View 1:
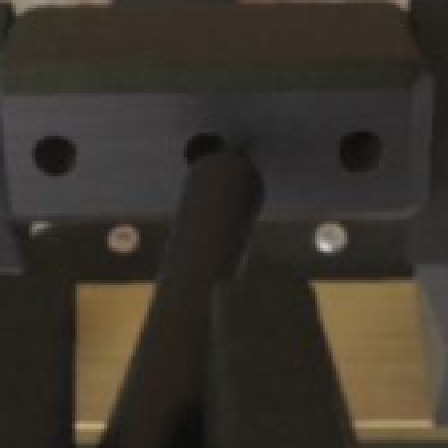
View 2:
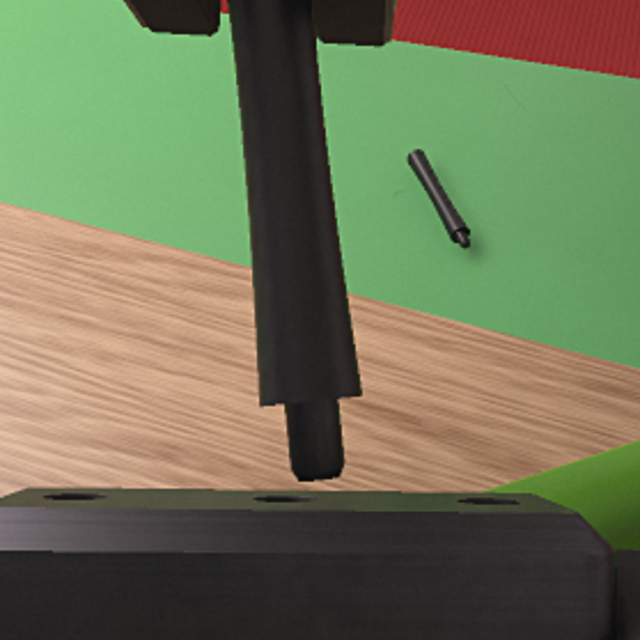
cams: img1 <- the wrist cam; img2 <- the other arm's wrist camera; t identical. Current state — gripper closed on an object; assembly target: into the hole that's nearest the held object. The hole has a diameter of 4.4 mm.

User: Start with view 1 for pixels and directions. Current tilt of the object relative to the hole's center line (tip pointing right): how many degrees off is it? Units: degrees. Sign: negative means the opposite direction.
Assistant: 7

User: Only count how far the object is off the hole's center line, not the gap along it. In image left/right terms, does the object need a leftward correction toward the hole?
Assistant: Yes

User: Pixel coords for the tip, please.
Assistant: x=232, y=161

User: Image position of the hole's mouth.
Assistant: x=207, y=154

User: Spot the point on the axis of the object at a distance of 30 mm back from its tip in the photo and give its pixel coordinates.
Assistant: x=175, y=365

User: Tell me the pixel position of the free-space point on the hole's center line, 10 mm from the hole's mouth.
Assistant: x=204, y=208

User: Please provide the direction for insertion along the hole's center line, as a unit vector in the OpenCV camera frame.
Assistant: [0.03, -0.37, 0.93]

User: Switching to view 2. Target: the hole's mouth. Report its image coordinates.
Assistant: x=285, y=499

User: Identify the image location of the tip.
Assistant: x=319, y=478

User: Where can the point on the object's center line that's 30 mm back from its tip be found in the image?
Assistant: x=276, y=61

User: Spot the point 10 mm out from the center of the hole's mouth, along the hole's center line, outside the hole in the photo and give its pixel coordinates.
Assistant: x=288, y=355

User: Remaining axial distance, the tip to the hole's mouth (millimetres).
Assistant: 1.4 mm

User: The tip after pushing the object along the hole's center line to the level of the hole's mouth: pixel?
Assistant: x=318, y=499

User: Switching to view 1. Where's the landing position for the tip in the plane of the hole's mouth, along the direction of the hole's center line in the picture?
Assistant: x=232, y=153
